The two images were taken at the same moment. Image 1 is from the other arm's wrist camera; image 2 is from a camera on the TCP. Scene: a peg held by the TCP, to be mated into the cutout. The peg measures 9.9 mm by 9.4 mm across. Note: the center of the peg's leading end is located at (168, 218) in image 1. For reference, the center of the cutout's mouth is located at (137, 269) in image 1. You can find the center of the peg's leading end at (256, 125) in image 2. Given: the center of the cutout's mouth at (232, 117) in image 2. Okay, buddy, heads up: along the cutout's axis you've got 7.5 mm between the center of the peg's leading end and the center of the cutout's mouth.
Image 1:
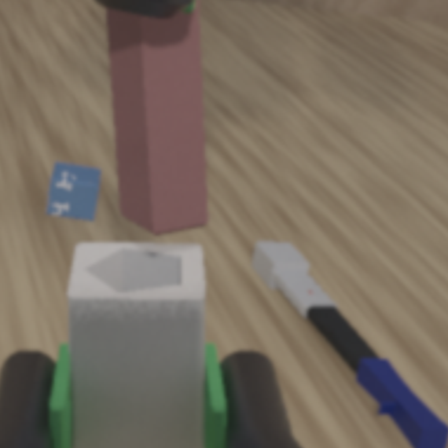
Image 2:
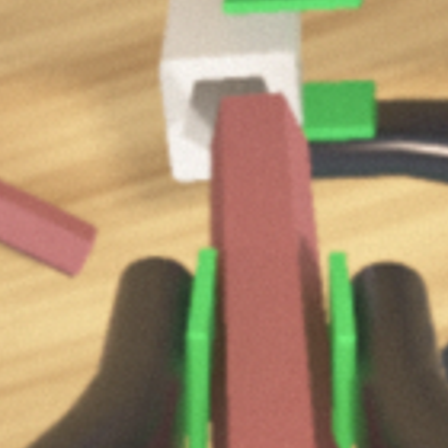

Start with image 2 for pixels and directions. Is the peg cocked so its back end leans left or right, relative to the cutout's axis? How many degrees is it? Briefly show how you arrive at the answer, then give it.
Tip at (256, 125)
30 mm back along its center line: (268, 334)
If it were straight, that would be at (249, 320)
The difference has a component of 19.3 px right
At about 12.22 px/mm, that's 19.3 / 12.22 = 1.6 mm
Its back end leans asin(1.6 / 30) = 3° that way, so its tip points left
Answer: 3° right
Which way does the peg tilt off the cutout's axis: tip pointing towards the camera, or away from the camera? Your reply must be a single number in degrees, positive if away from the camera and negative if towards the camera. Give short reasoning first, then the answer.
If it were straight, the peg would be seen about 31° from end-on
It's seen about 34° from end-on
Its back end leans 34 - 31 = 3° away from the camera, so its tip points towards the camera
Answer: -3
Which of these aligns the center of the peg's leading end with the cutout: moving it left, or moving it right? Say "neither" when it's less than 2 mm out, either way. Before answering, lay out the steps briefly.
Tip at (256, 125), cutout at (232, 117)
Gap along the axis ≈ 7.5 mm
Pushed straight in, it lands at (257, 88)
Its miss has a component of 23.3 px right
Scale that way ≈ 9.49 px/mm
Offset = 23.3 / 9.49 = 2.5 mm
Answer: left
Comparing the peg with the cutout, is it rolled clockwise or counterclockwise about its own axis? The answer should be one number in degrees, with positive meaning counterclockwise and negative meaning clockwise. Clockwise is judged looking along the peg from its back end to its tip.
+1
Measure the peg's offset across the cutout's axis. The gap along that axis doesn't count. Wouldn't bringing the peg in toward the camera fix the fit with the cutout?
No
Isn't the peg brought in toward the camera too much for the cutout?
Yes
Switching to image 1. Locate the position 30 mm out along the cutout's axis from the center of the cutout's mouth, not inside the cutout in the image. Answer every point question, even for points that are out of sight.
(136, 7)
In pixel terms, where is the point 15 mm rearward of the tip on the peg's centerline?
(161, 86)
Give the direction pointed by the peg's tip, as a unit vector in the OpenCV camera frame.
[0.06, 0.95, 0.31]
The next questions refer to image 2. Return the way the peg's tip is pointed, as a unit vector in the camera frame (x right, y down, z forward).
[-0.01, -0.42, 0.91]
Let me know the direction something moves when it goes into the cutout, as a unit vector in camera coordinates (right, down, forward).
[0.04, -0.37, 0.93]
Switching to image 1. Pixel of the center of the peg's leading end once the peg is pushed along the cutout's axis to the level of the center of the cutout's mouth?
(168, 281)
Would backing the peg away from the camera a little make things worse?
No
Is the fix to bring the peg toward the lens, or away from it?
Away from the lens, 3.0 mm.
